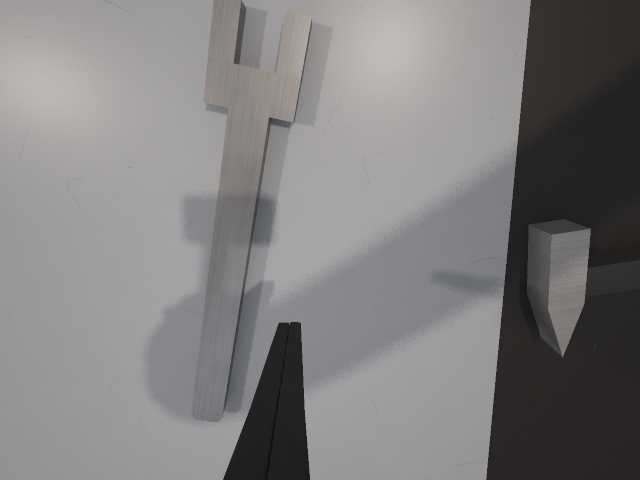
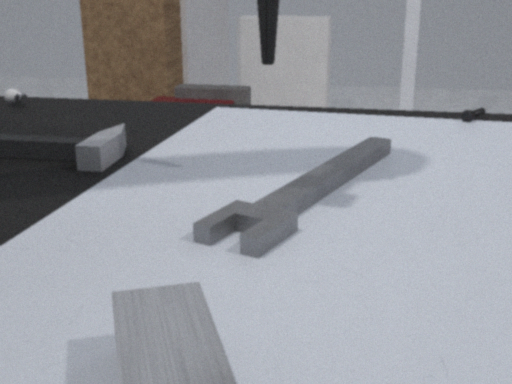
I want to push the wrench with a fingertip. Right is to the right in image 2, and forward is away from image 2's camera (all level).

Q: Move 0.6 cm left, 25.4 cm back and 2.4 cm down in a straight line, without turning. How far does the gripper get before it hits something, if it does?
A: All the way
